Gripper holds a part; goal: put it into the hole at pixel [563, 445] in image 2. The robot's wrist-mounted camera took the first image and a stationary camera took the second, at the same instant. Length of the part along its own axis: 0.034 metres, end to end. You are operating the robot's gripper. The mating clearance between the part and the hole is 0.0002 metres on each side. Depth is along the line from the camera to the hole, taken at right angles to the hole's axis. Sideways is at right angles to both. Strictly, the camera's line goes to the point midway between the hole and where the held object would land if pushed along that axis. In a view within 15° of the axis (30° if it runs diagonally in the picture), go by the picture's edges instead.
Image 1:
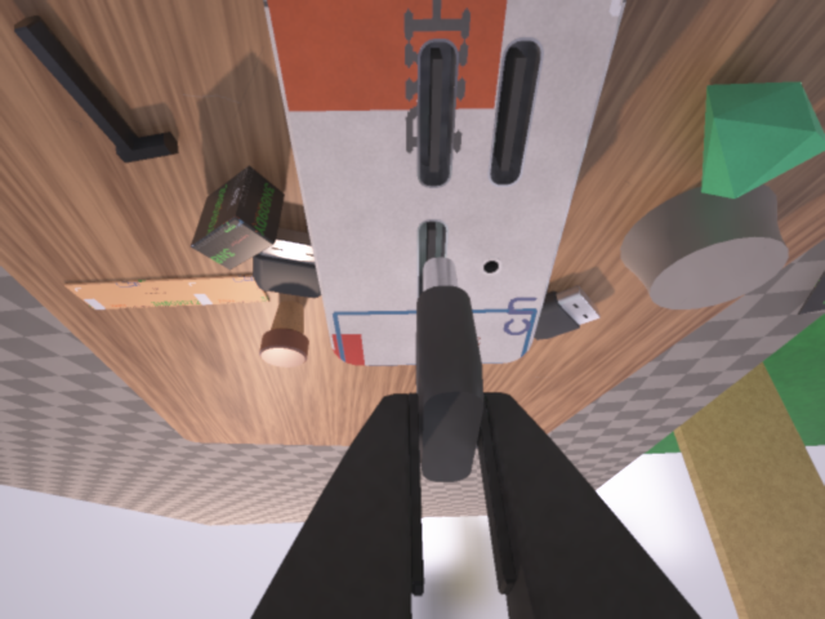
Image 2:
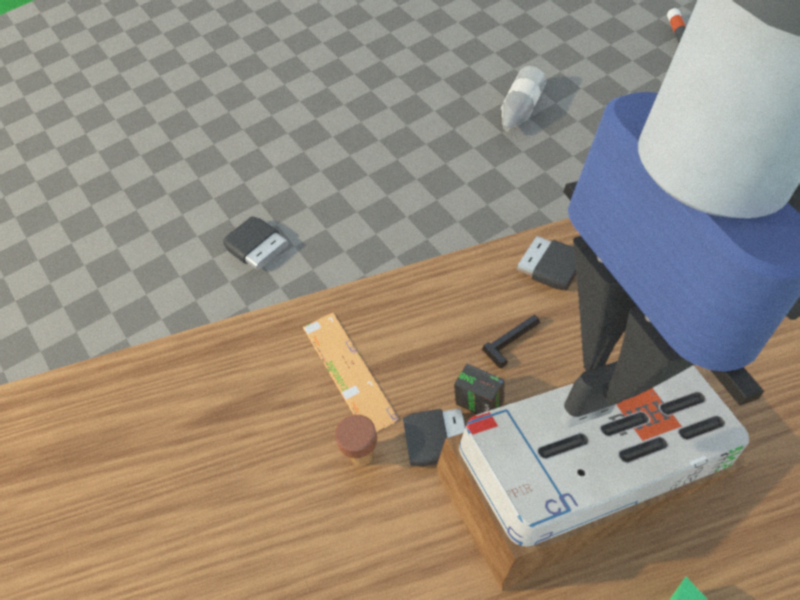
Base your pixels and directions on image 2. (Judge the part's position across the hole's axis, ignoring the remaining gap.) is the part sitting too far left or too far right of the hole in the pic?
too far right
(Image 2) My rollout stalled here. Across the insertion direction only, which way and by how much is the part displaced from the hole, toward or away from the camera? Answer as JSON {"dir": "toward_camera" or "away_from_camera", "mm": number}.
{"dir": "away_from_camera", "mm": 5}
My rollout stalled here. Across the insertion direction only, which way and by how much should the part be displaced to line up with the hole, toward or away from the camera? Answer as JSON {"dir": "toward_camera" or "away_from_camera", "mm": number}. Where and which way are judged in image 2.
{"dir": "toward_camera", "mm": 5}
